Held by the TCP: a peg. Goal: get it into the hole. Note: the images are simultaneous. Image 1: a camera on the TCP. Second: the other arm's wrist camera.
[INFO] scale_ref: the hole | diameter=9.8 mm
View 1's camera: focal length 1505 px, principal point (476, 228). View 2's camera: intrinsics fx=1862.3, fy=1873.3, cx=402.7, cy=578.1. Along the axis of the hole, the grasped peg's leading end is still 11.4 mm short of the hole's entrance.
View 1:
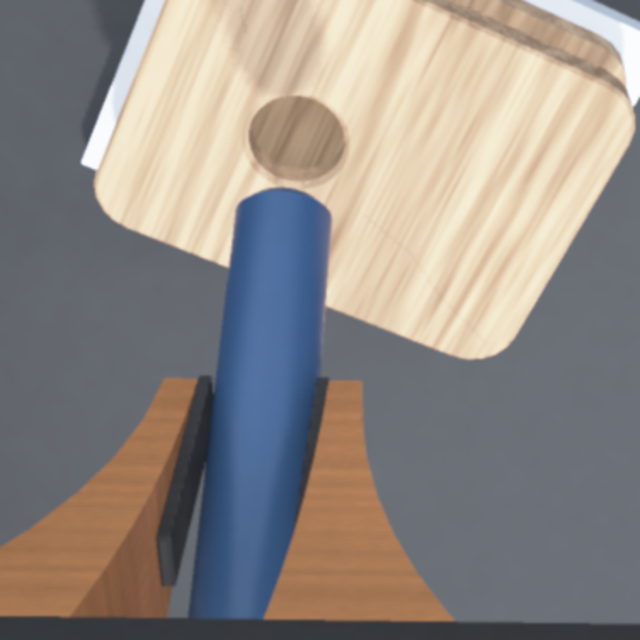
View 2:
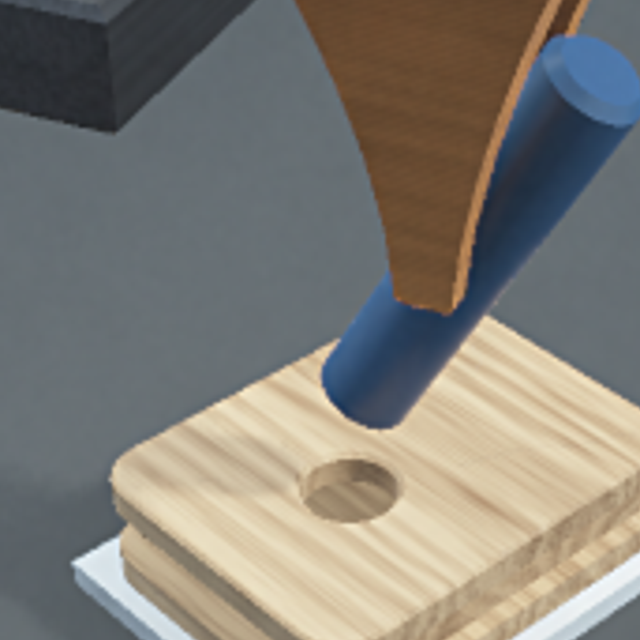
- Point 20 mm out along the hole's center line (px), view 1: (273, 242)
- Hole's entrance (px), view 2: (349, 486)

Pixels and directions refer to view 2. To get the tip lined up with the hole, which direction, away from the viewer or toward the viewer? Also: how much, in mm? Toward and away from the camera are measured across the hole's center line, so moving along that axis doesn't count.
0.5 mm away
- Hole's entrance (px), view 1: (296, 141)

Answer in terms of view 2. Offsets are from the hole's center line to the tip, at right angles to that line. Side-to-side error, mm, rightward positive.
1.1 mm

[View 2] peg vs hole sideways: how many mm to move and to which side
1.1 mm, left
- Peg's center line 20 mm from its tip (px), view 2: (460, 260)
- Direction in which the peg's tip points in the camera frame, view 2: [-0.45, 0.51, 0.73]
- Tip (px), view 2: (360, 395)

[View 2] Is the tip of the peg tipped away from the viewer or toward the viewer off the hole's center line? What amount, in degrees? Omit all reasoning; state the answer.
13° away
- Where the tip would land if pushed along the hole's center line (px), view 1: (296, 152)
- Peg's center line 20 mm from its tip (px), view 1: (266, 398)
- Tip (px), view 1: (284, 207)
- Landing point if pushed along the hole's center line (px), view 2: (360, 488)

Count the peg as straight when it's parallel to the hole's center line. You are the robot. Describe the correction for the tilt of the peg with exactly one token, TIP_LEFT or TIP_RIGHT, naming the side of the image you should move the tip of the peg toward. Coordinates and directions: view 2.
TIP_RIGHT

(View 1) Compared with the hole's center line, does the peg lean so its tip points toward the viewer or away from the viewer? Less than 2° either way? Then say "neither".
Toward

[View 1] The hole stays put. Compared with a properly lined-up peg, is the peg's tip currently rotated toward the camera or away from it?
The tip is rotated 28° toward the camera.

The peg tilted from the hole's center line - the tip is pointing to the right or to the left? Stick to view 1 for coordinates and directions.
Left

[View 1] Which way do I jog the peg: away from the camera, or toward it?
toward

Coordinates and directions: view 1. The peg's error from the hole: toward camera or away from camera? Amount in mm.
Away from camera, 1.2 mm.
